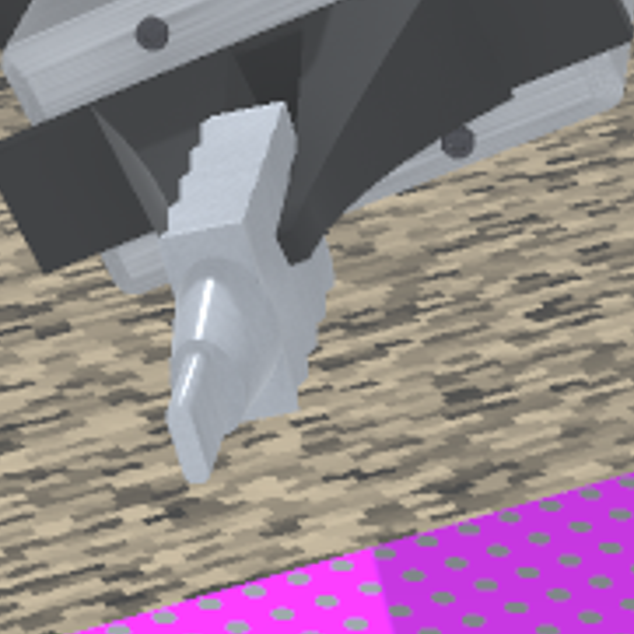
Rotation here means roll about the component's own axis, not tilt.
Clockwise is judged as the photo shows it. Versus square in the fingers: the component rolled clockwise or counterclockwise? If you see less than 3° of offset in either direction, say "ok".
clockwise
